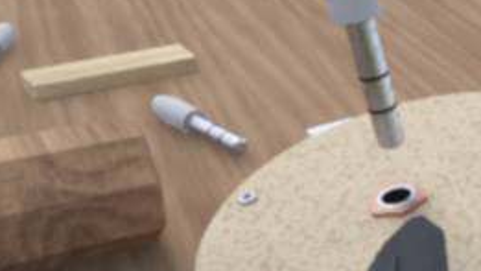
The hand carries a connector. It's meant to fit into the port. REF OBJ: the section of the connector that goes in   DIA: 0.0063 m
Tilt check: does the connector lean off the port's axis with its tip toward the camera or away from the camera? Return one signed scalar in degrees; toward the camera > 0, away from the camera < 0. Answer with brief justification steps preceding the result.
If it were straight, the connector would be seen about 62° from end-on
It's seen about 66° from end-on
Its tail end leans 66 - 62 = 4° away from the camera, so its tip points toward the camera
So: +4
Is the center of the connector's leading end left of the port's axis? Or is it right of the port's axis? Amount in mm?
2.4 mm right
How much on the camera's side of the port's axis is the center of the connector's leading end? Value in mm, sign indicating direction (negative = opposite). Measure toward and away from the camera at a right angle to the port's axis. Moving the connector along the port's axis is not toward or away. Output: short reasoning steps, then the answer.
Tip at [392, 145], port at [396, 196]
Gap along the axis ≈ 10.3 mm
Pushed straight in, it lands at [404, 184]
Its miss has a component of 9.3 px away from the camera
Scale that way ≈ 2.24 px/mm
Offset = 9.3 / 2.24 = 4.2 mm
So: -4.2
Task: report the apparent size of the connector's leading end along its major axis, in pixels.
20
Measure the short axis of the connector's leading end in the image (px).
8
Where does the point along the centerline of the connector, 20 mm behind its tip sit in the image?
[369, 60]
